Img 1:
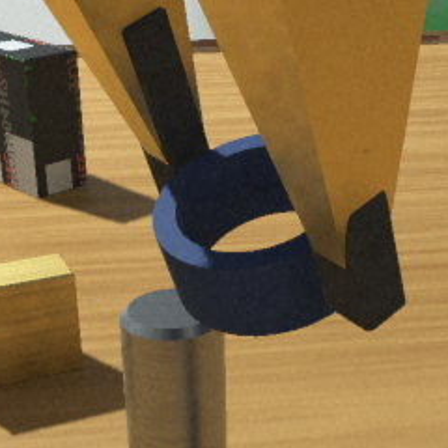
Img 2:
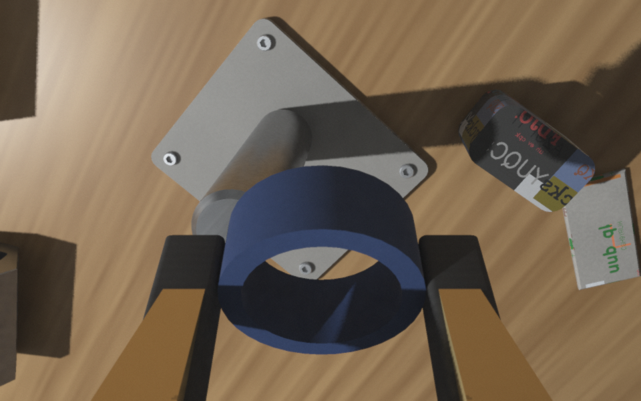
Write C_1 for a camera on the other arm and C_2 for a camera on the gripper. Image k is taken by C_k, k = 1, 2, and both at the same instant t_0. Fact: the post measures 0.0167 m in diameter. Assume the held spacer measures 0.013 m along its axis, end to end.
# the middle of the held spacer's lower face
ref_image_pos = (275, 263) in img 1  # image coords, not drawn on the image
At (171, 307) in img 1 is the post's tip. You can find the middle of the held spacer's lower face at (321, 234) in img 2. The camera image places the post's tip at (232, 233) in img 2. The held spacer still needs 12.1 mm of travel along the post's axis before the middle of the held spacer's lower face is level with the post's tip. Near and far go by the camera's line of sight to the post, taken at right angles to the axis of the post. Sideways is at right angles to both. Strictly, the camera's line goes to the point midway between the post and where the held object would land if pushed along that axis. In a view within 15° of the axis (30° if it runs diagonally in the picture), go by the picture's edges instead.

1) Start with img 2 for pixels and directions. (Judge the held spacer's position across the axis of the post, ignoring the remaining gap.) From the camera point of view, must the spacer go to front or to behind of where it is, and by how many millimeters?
To behind, 12.3 mm
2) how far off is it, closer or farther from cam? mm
closer, 12.3 mm
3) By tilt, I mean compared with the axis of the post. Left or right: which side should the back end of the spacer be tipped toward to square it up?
Left
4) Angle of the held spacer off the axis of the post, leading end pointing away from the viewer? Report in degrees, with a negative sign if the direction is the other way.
-18
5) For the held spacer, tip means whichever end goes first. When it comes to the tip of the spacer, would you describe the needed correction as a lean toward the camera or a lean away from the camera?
Away
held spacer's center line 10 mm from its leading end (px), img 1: (260, 209)
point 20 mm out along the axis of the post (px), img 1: (166, 188)
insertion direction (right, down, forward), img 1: [0.01, 0.90, 0.44]
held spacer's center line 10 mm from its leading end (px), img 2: (321, 285)
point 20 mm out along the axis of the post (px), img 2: (201, 291)
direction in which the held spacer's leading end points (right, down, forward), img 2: [0.00, -0.69, 0.73]
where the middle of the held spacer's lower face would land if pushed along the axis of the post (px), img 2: (327, 204)
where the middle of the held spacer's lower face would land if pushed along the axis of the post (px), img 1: (275, 337)
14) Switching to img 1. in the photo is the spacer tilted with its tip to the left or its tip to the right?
right
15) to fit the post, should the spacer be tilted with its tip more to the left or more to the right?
left
